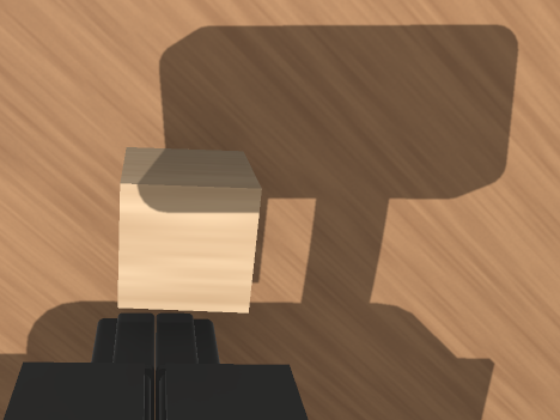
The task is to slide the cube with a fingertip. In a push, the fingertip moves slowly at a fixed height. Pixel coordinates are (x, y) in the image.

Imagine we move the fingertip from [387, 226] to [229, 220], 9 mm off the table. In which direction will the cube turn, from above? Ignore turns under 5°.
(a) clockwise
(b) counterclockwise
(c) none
c
